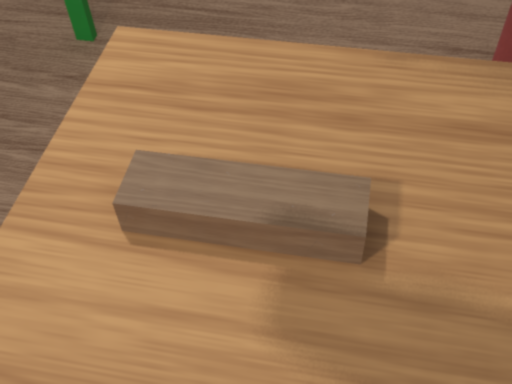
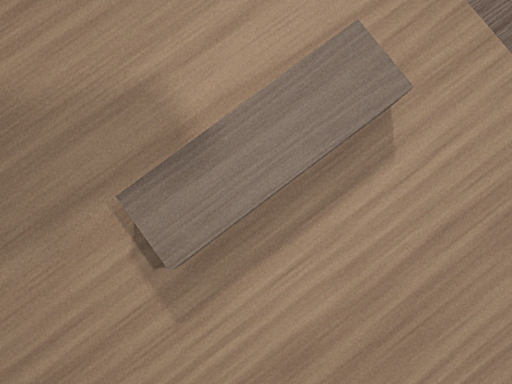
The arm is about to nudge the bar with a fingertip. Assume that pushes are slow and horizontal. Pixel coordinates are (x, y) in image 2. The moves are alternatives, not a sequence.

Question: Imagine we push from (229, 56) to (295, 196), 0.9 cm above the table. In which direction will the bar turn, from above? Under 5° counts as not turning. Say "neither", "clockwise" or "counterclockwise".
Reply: clockwise

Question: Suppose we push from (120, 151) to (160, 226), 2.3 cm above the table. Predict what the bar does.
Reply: It slides, and turns counterclockwise by about 20° (seen from above).

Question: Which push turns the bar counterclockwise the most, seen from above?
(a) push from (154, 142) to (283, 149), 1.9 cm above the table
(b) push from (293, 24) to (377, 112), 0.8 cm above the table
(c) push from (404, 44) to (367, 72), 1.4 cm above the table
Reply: (a)

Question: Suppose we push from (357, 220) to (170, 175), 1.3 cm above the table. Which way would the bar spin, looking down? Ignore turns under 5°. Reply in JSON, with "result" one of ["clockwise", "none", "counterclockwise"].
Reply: {"result": "clockwise"}

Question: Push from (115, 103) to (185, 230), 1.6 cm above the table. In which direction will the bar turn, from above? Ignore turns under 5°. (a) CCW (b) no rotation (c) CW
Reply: a

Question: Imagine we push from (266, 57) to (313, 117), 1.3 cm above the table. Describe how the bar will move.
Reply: It slides, and turns clockwise by about 25° (seen from above).

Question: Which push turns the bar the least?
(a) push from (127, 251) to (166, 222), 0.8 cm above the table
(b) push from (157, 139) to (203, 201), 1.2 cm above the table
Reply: (a)

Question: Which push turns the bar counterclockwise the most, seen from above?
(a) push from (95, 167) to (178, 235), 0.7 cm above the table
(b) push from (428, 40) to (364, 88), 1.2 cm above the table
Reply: (a)
